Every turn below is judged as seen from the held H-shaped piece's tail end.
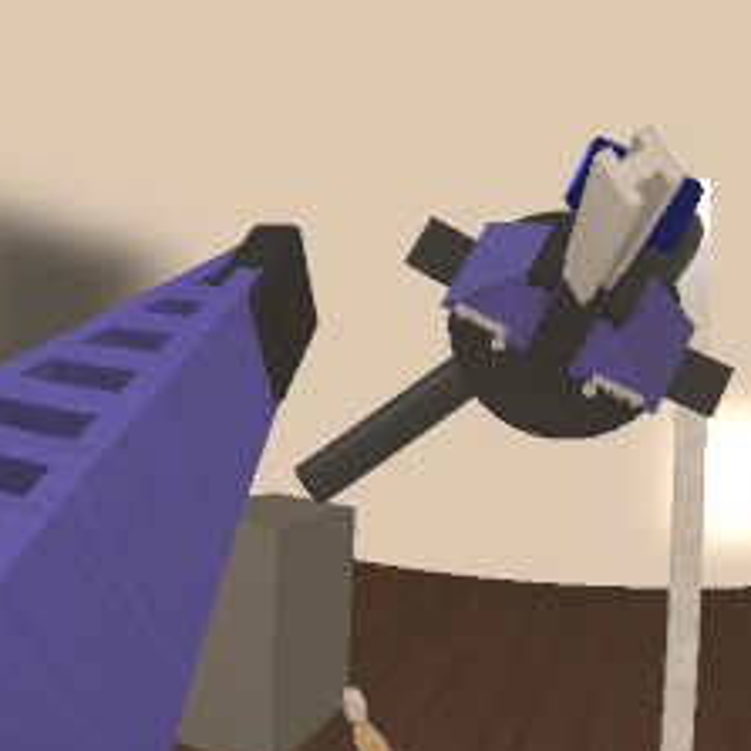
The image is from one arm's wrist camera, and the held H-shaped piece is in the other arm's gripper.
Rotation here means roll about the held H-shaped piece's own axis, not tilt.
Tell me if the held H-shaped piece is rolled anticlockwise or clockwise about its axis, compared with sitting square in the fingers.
Anticlockwise
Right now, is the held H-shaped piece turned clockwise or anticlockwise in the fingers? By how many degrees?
32° anticlockwise
